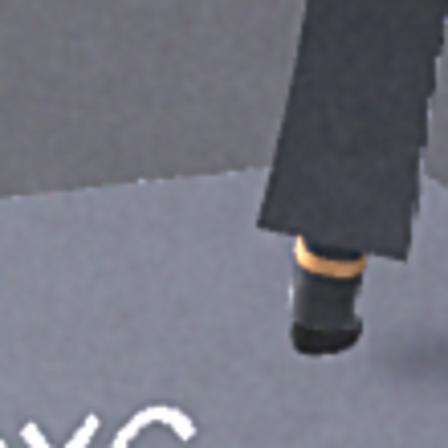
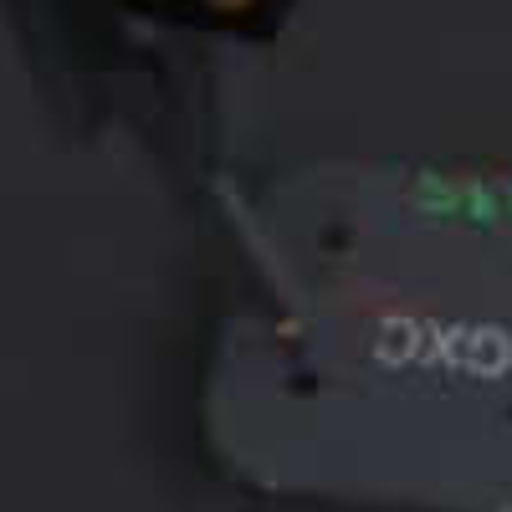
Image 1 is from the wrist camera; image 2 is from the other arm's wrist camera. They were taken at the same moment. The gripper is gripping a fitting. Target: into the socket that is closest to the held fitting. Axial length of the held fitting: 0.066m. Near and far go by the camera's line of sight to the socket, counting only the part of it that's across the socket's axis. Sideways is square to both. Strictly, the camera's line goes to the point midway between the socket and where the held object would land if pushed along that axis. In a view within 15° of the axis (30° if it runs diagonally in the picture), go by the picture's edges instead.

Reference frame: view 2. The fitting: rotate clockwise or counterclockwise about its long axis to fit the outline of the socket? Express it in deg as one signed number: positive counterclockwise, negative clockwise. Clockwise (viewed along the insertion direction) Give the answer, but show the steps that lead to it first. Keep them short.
Across its tip, its midline runs from (294, 362) to (302, 344)
Matched to the socket, that would run from (296, 363) to (300, 344)
So it's rolled about 12° clockwise
So: 12
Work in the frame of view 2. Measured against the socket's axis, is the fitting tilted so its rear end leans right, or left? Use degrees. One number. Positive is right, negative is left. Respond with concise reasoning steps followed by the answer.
Tip at (298, 353)
50 mm back along its center line: (172, 136)
If it were straight, that would be at (282, 138)
The difference has a component of 110.9 px left
At about 7.7 px/mm, that's 110.9 / 7.7 = 14.4 mm
Its rear end leans asin(14.4 / 50) = 17° that way, so its tip points right
So: -17
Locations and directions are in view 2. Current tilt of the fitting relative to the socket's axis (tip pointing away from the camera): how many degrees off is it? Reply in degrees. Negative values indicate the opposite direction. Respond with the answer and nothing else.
-4
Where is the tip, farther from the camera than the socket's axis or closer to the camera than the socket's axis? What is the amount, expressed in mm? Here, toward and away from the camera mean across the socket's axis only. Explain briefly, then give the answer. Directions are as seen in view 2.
View 2: tip at (298, 353), socket at (302, 381)
View 1: tip at (320, 312), socket at (326, 330)
Let g be the gap along the axis, d the offset away from view 2's camera, and s the offset to the right in view 2
s ≈ -0.2 mm
In view 2 it looks 4.1 mm out along the axis: 0.53 g + 0.84 d = 4.1
In view 1 it looks 1.5 mm out along the axis: 0.56 g - 0.83 d + 0.04 s = 1.5
Solving: g = 5.1 mm, d = 1.6 mm
So: Farther, 1.6 mm
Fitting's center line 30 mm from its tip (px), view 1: (369, 58)
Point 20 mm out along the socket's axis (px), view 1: (269, 182)
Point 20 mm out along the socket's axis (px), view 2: (296, 305)
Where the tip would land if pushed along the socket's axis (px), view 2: (300, 372)
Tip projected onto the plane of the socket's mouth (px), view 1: (333, 346)
